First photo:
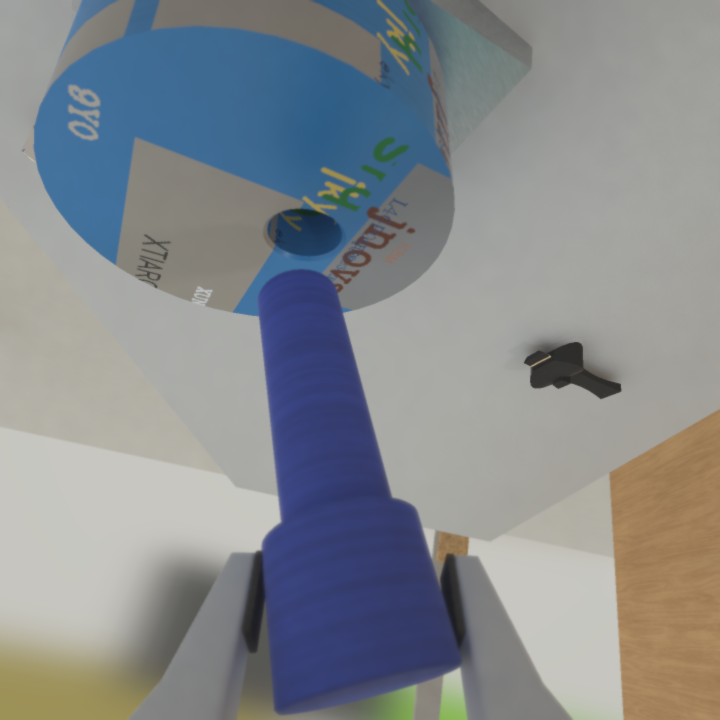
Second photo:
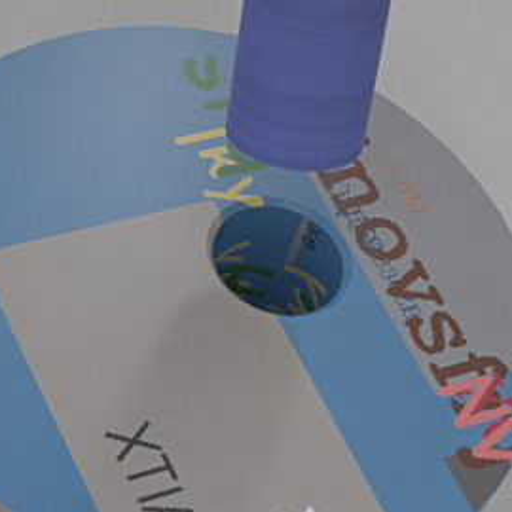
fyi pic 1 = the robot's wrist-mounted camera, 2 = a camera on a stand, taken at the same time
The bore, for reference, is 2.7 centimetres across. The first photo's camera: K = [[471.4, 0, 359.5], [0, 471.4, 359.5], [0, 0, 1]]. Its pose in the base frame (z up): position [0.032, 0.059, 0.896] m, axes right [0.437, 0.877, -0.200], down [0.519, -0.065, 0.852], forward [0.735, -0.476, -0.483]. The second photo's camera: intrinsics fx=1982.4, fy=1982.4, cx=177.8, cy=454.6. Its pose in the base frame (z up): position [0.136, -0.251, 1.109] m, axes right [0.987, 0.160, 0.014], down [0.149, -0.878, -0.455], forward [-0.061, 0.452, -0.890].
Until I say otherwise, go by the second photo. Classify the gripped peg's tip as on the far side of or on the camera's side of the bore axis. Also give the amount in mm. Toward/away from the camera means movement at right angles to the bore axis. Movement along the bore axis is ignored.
far side, 2 mm
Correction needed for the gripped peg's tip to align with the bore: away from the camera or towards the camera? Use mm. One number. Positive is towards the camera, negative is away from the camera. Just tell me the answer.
2
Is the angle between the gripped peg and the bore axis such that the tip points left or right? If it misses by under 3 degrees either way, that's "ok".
right
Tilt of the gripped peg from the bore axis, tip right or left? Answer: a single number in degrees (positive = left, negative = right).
-11
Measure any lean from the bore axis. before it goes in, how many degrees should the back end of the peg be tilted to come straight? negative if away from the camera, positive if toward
+17°
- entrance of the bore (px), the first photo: (304, 237)
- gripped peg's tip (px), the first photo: (298, 300)
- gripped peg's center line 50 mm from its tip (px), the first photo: (323, 433)
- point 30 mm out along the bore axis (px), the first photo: (299, 309)
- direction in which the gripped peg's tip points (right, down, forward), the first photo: [-0.21, -0.76, 0.62]
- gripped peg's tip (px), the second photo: (294, 135)
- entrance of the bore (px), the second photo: (279, 255)
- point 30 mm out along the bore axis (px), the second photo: (320, 157)
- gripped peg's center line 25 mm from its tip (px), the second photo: (314, 11)
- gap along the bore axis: 30 mm
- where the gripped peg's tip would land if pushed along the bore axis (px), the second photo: (255, 236)
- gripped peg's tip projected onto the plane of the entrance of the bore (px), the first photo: (303, 225)
